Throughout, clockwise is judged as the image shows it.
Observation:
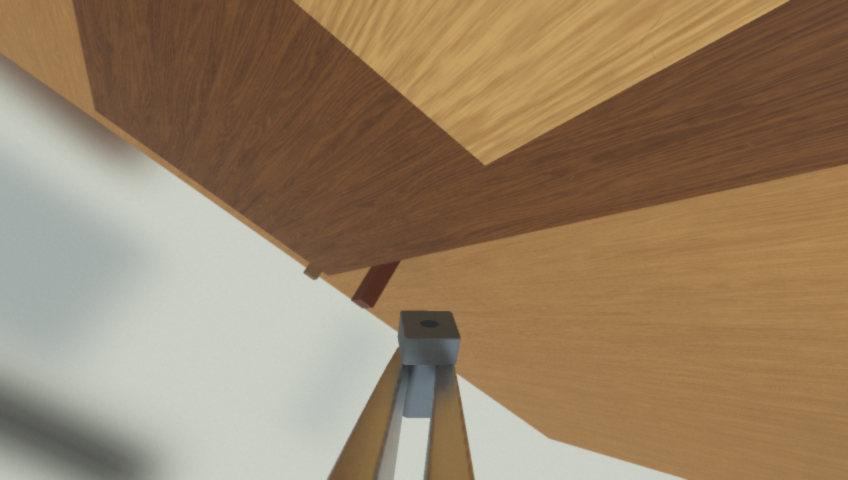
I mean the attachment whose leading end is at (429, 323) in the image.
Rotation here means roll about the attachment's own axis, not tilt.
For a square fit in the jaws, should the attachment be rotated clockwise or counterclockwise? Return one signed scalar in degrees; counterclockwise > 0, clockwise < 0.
-12
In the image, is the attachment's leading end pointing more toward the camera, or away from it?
Toward
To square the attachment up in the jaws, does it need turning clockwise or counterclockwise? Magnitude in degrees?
12 deg clockwise
